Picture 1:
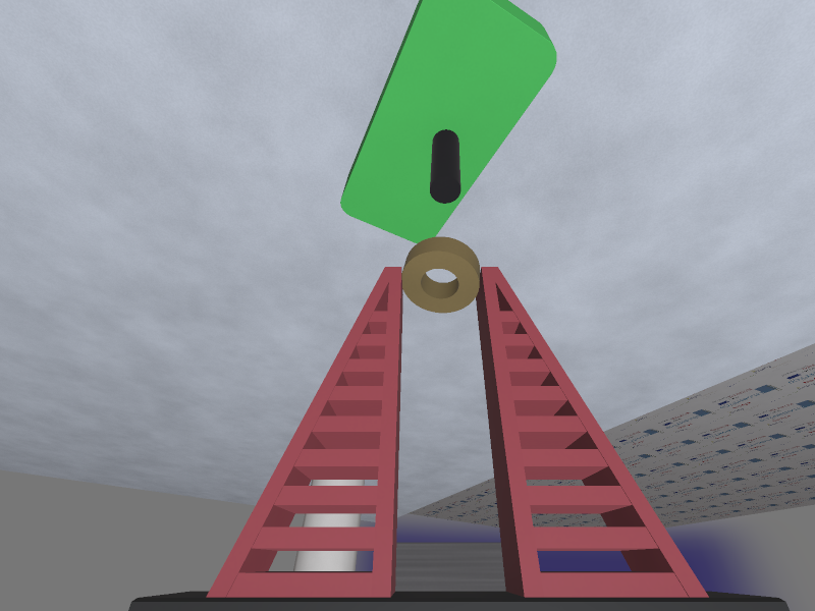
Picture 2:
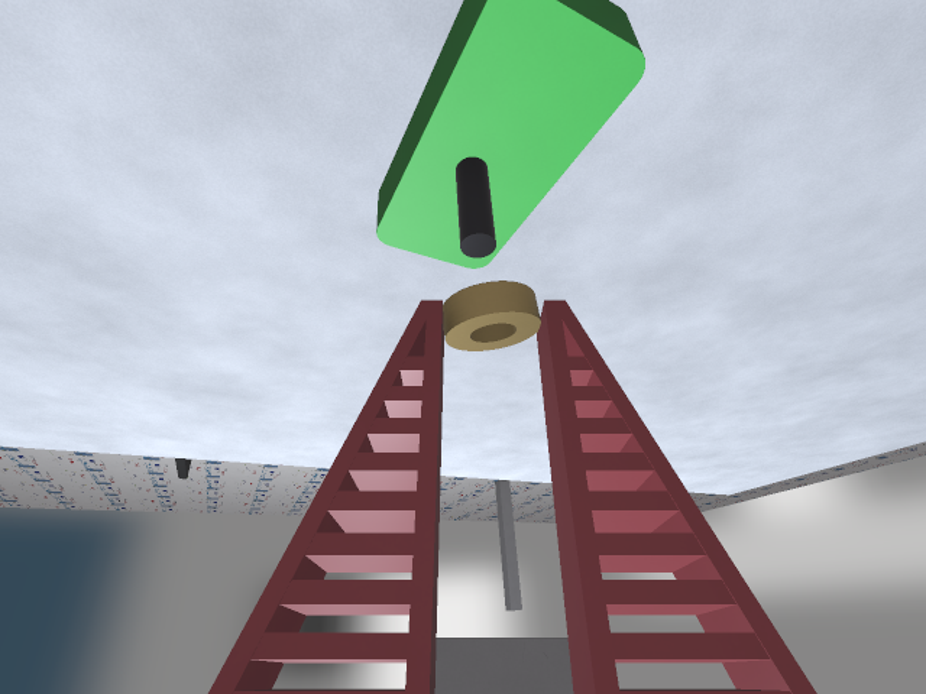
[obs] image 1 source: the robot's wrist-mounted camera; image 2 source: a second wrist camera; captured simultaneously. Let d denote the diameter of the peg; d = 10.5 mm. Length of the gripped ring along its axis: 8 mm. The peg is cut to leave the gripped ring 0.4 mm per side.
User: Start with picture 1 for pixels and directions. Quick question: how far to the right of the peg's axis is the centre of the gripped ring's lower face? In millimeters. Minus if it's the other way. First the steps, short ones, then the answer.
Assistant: Leading end at [442, 268], peg at [445, 190]
Gap along the axis ≈ 27.2 mm
Pushed straight on, it lands at [443, 214]
Its miss has a component of 2.0 px left
Scale that way ≈ 2.89 px/mm
Offset = 2.0 / 2.89 = 0.7 mm
So: -0.7
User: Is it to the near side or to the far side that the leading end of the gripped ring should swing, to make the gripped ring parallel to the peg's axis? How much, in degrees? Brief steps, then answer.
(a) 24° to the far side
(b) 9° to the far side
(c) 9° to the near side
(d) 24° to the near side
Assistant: Leading end at [442, 268]
10 mm back along its center line: [438, 288]
If it were straight, that would be at [441, 292]
The difference has a component of 3.6 px to the near side
At about 2.27 px/mm, that's 3.6 / 2.27 = 1.6 mm
Its back end leans asin(1.6 / 10) = 9° that way, so its leading end points to the far side
So: c
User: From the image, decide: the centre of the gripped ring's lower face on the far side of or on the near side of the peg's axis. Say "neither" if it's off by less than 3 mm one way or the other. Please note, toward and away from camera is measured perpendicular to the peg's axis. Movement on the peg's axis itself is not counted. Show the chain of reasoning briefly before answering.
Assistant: Picture 1: leading end at [442, 268], peg at [445, 190]
Picture 2: leading end at [488, 303], peg at [478, 246]
Let g be the gap along the axis, d the offset away from picture 1's camera, and s the offset to the right in picture 1
s ≈ -0.7 mm
In picture 1 it looks 23.3 mm out along the axis: 0.55 g + 0.83 d = 23.3
In picture 2 it looks 13.9 mm out along the axis: 0.75 g - 0.66 d - 0.03 s = 13.9
Solving: g = 27.3 mm, d = 10.0 mm
So: far side
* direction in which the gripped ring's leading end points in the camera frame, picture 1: [0.14, -0.66, 0.74]
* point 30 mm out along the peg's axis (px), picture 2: [486, 334]
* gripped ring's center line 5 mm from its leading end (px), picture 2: [491, 322]
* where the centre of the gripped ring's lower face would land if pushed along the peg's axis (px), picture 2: [480, 221]
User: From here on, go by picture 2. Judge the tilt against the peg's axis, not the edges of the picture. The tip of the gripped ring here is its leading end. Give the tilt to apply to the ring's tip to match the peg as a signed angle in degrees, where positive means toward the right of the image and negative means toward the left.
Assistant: +4°
